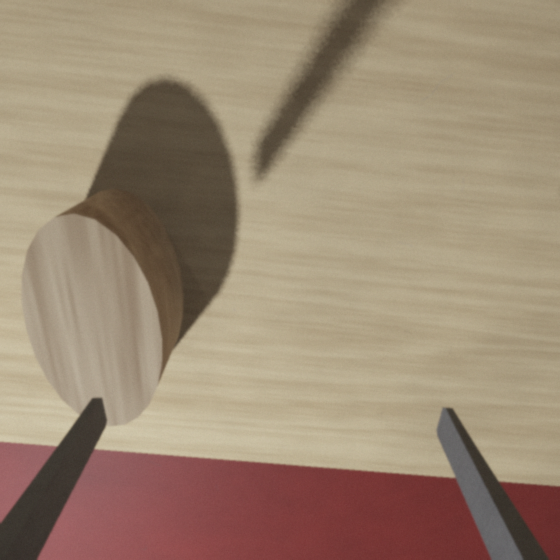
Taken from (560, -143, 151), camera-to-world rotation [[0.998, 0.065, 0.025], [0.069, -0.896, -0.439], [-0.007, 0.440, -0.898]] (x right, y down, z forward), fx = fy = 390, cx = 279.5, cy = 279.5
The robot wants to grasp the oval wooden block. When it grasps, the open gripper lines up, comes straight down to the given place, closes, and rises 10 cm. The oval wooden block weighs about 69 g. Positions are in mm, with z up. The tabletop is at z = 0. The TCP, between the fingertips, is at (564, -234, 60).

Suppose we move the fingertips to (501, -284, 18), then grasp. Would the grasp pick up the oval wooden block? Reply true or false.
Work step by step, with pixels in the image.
Open fingertips: (18, 416) and (245, 422)
Their height above the table: 18 mm
Way in: clear.
Between the pads: nothing. They close 7 mm to the side of it.
Answer: false
